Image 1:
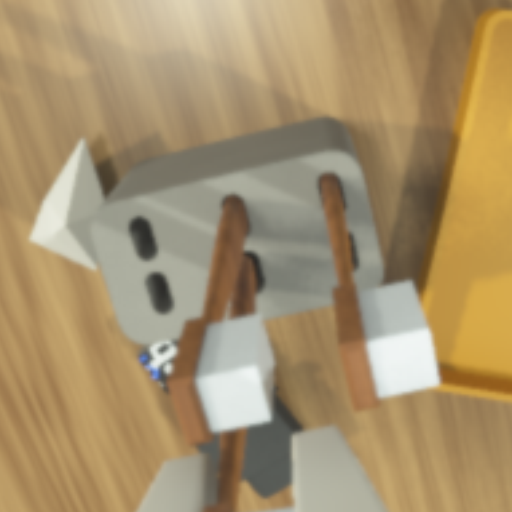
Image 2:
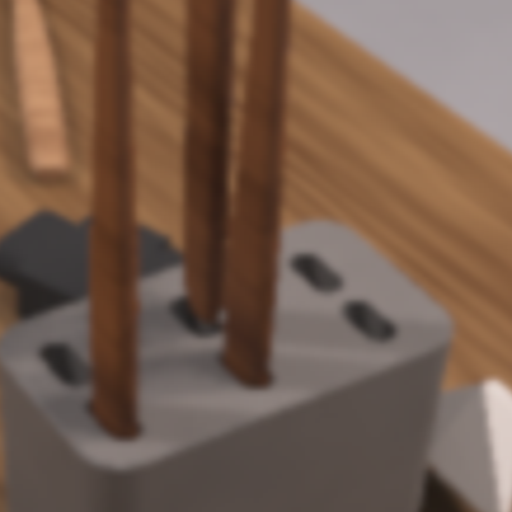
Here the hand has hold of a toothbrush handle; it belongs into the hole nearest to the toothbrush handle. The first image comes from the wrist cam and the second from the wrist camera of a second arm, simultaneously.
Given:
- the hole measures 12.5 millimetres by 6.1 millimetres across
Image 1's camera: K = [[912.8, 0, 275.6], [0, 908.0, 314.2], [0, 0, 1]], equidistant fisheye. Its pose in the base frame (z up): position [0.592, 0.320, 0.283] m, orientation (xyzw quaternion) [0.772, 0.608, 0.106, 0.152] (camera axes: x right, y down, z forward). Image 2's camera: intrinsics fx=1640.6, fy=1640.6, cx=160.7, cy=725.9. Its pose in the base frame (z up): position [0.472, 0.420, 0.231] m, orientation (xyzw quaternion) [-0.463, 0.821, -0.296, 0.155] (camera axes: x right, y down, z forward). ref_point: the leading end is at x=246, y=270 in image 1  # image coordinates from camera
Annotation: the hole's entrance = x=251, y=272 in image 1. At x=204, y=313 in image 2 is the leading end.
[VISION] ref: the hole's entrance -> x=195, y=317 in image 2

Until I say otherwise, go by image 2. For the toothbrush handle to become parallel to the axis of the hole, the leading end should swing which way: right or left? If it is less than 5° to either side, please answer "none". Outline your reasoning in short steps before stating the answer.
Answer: Leading end at x=204, y=313
50 mm back along its center line: x=210, y=33
If it were straight, that would be at x=218, y=31
The difference has a component of 7.6 px left
At about 6.85 px/mm, that's 7.6 / 6.85 = 1.1 mm
Its rear end leans asin(1.1 / 50) = 1° that way, so its leading end points right
=> none

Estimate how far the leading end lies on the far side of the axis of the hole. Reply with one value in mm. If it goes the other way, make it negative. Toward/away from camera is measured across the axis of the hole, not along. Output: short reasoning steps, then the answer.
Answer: Image 2: leading end at x=204, y=313, hole at x=195, y=317
Image 1: leading end at x=246, y=270, hole at x=251, y=272
Let g be the gap along the axis, d the offset away from image 2's camera, and s the offset to the right in image 2
s ≈ 1.5 mm
In image 2 it looks 0.7 mm out along the axis: 0.8 g + 0.6 d = 0.7
In image 1 it looks -0.5 mm out along the axis: 0.32 g + 0.93 d - 0.19 s = -0.5
Solving: g = 1.4 mm, d = -0.7 mm
=> -0.7
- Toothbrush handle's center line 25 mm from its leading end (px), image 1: x=243, y=303
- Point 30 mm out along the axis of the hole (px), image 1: x=245, y=313
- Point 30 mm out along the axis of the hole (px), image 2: x=202, y=159
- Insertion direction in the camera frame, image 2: [-0.02, 0.63, 0.78]
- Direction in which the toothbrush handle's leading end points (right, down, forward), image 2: [0.00, 0.62, 0.79]
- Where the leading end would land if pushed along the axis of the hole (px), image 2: x=203, y=319
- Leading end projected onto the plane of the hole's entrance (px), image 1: x=246, y=268

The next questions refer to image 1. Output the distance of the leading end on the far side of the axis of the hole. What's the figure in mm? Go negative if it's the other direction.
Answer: -0.9
